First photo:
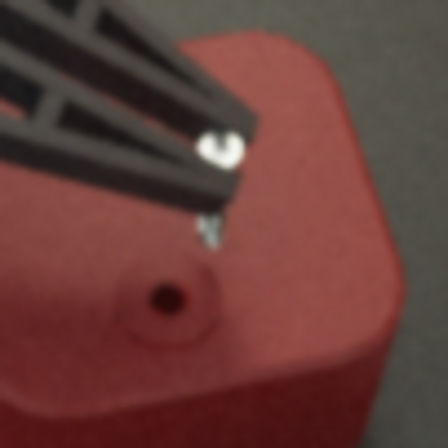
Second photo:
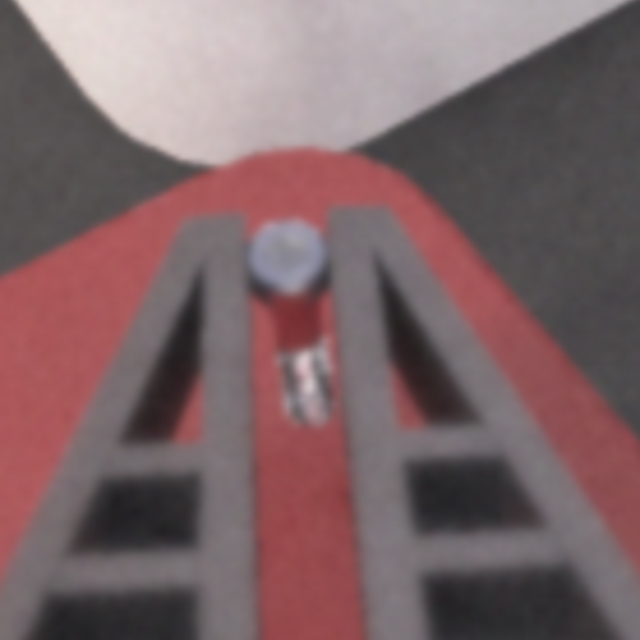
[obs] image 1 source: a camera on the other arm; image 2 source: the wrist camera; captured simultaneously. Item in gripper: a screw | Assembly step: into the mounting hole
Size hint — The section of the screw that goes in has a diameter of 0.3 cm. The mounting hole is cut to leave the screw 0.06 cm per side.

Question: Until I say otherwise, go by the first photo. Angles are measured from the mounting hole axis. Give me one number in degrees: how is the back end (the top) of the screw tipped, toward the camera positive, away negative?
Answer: -2.8°
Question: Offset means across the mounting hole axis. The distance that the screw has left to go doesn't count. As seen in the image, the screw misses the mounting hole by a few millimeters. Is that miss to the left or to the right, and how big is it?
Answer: To the right, 4.4 mm
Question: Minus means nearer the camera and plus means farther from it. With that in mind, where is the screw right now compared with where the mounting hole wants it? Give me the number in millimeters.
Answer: +7.1 mm
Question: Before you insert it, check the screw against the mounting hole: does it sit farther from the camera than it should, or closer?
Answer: Farther
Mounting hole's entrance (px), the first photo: (168,296)
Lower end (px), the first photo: (211,236)
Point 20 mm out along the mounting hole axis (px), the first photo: (173,203)
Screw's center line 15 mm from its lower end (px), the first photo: (220,158)
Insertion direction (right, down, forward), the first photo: [-0.01, 0.48, 0.87]
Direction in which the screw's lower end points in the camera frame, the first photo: [-0.03, 0.53, 0.85]
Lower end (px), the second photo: (311,406)
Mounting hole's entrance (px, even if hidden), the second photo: (444,459)
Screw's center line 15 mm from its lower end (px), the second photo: (290,271)
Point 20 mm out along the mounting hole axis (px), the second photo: (455,279)
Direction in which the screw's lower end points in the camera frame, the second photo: [0.10, 0.61, 0.79]
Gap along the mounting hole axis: 2.4 mm
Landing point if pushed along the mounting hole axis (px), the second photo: (312,425)
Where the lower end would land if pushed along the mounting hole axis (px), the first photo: (210,246)
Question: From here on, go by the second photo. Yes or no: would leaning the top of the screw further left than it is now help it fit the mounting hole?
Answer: no
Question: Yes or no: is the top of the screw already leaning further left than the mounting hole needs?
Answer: yes
